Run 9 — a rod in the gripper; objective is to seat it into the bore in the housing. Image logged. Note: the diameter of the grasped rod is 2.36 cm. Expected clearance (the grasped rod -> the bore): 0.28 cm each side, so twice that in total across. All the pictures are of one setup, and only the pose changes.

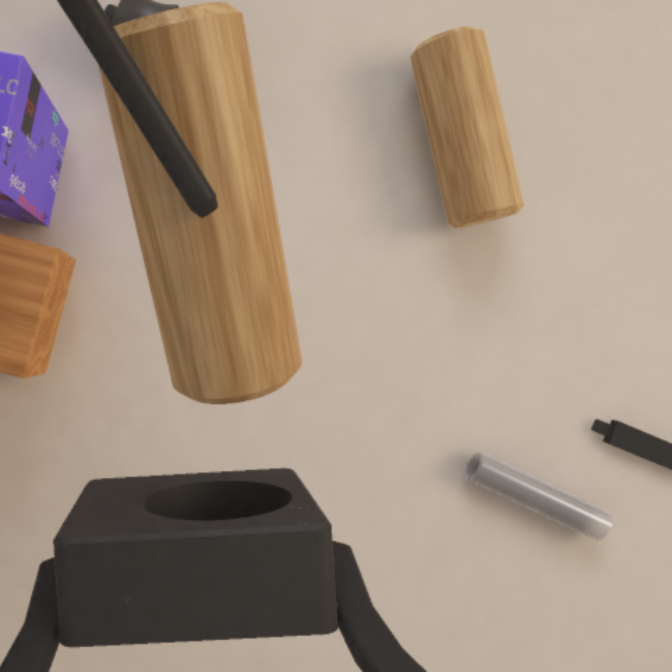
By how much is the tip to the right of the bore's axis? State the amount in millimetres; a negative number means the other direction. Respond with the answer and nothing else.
+5.4

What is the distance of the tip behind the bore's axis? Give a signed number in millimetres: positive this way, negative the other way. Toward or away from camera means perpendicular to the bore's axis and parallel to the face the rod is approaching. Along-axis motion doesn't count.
-9.9

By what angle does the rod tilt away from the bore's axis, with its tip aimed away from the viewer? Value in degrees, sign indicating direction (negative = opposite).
+17

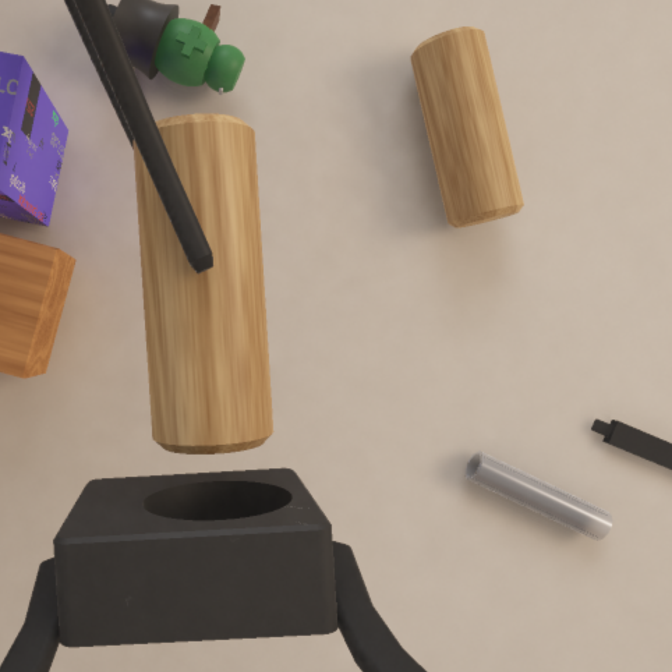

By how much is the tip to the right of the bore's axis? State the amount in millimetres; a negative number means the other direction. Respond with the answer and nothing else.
0.0

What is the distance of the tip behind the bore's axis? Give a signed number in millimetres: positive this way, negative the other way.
0.0

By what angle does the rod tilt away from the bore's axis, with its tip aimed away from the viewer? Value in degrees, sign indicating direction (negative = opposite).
0

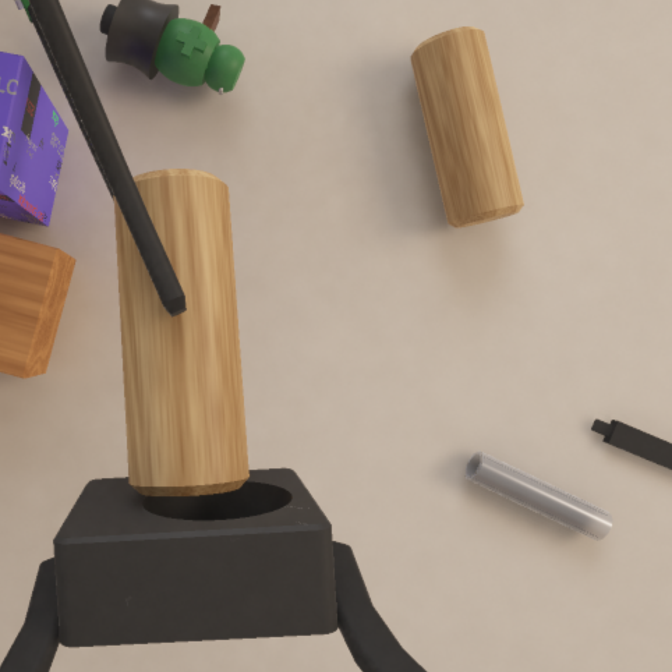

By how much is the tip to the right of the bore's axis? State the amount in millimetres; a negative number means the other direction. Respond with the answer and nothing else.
-5.2

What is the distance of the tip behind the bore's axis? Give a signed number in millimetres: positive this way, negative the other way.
+0.1

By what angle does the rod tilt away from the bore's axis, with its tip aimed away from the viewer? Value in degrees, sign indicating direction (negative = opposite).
-7

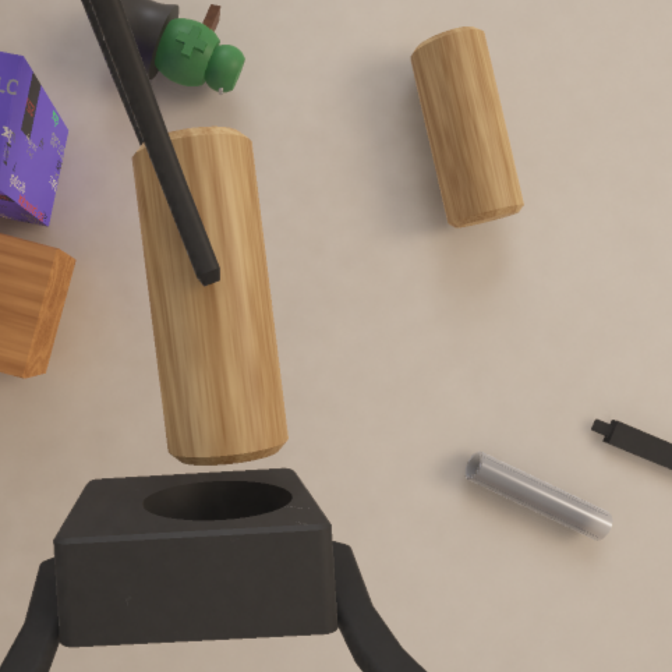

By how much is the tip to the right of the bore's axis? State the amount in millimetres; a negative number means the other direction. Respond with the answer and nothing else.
+2.9

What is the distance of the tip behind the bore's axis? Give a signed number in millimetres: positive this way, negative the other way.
+0.4

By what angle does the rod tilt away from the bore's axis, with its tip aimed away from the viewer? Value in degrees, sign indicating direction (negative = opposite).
-1

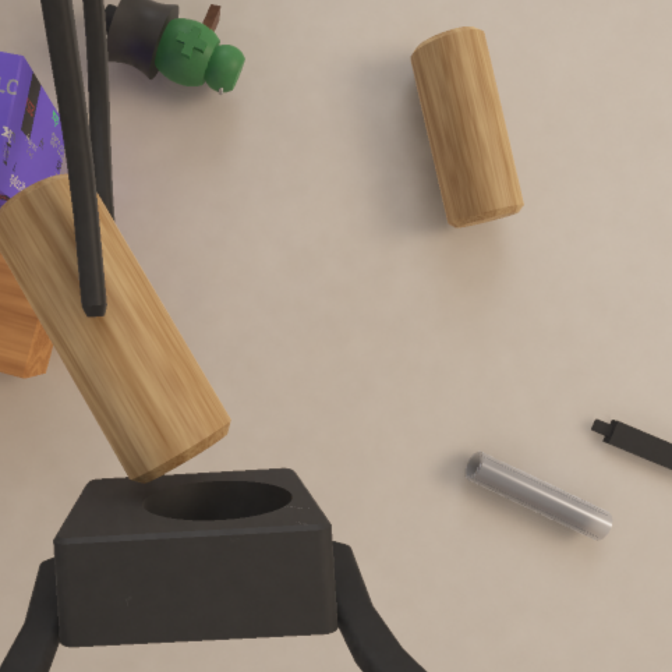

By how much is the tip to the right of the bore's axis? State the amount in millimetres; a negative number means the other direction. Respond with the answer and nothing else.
-5.6

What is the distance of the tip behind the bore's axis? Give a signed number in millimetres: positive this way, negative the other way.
+4.0

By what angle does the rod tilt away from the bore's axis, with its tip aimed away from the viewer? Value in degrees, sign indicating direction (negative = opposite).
-7

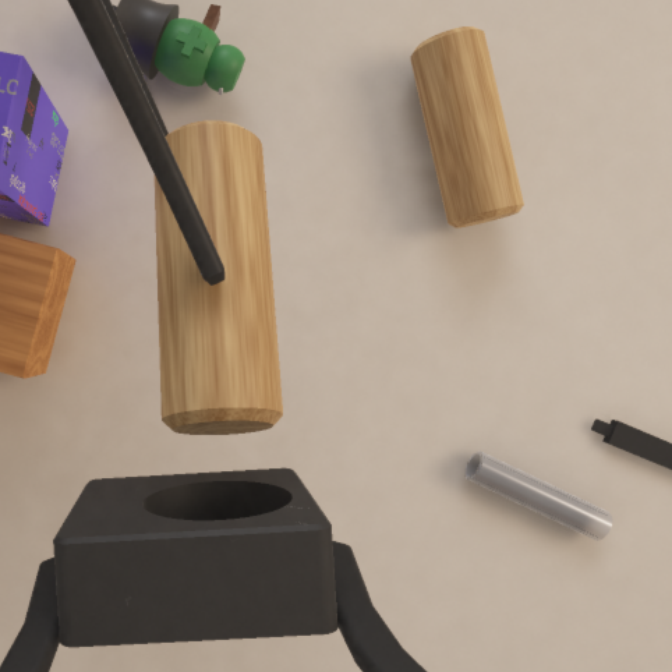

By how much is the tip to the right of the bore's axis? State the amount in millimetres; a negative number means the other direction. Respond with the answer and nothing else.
+2.0

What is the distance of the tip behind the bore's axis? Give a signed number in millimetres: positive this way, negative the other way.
-1.0

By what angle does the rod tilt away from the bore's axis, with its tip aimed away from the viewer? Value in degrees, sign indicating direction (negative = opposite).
-17

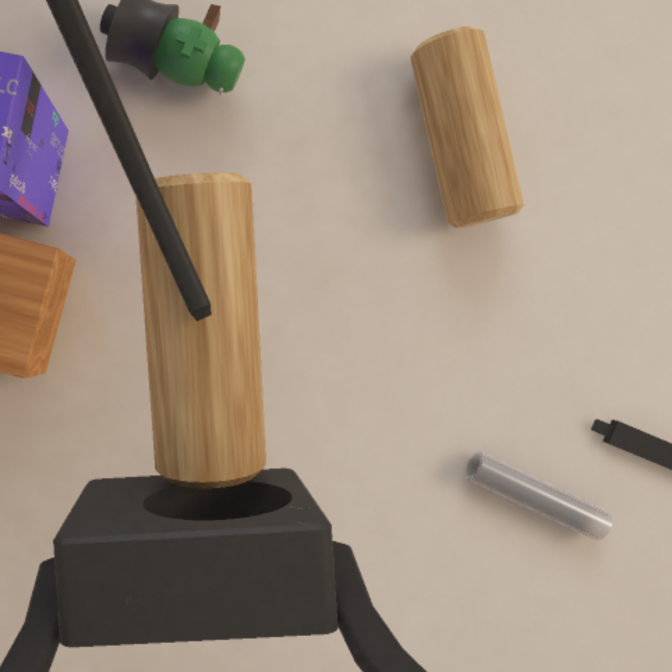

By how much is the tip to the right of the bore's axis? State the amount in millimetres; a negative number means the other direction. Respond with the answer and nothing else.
-0.8

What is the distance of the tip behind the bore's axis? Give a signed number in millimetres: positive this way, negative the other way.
+12.0

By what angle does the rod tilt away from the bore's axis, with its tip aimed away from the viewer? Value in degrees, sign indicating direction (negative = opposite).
+5

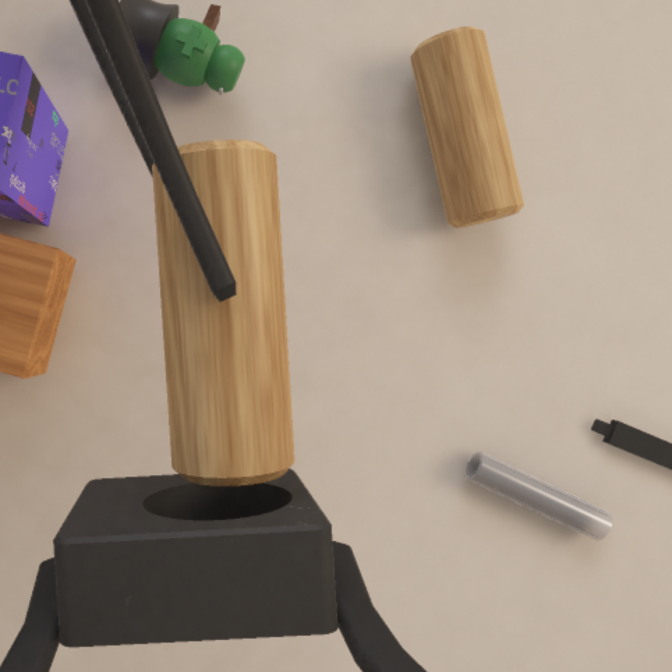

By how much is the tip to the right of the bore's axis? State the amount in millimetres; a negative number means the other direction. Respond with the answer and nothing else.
+3.5

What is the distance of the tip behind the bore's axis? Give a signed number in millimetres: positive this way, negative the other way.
-1.5

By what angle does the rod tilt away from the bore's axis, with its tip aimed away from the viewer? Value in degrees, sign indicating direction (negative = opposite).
+1
